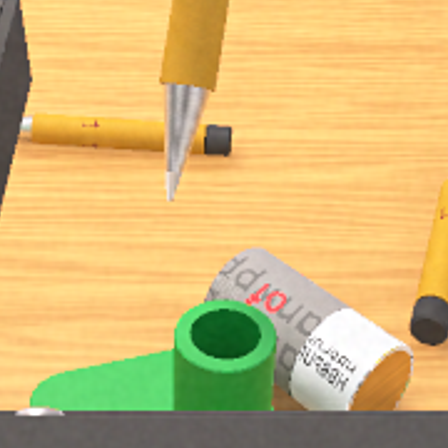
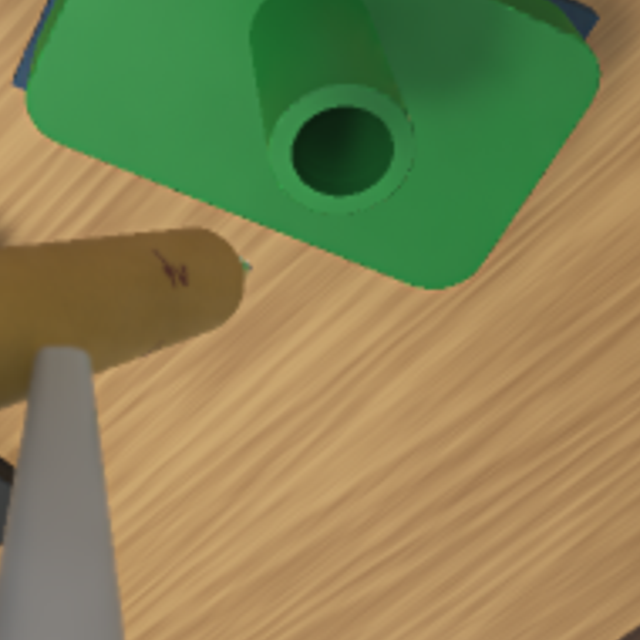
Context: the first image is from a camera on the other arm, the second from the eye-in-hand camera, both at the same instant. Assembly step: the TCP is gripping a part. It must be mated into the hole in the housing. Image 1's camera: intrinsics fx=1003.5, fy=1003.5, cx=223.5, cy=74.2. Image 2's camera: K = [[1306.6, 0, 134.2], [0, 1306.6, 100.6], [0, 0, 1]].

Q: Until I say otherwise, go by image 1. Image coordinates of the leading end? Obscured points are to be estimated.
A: [169, 200]

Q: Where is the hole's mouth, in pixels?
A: [225, 333]

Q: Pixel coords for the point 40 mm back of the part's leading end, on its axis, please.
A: [196, 30]

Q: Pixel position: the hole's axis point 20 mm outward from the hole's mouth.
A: [228, 266]

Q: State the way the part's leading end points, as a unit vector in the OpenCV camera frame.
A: [-0.15, 0.98, -0.09]

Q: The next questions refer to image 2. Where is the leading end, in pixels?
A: [247, 267]

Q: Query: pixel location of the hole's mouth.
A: [342, 152]

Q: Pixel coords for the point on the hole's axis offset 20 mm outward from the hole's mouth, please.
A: [359, 214]

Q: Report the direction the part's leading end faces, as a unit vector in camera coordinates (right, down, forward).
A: [0.34, 0.06, 0.94]

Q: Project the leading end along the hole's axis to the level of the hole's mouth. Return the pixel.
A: [236, 167]

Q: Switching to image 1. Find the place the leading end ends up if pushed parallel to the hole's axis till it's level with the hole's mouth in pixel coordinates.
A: [168, 300]

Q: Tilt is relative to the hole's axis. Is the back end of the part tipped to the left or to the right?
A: right

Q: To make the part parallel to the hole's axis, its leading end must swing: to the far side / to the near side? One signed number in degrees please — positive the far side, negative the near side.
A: +33.8

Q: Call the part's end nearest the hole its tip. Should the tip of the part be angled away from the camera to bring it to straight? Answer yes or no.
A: yes

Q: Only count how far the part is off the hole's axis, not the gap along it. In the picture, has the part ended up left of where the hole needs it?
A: Yes

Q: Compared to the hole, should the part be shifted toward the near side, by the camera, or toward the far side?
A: Toward the near side, 10.8 mm.

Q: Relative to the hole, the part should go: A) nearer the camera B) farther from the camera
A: A

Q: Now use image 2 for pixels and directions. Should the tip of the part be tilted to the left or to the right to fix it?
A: The tip should be tilted to the left.
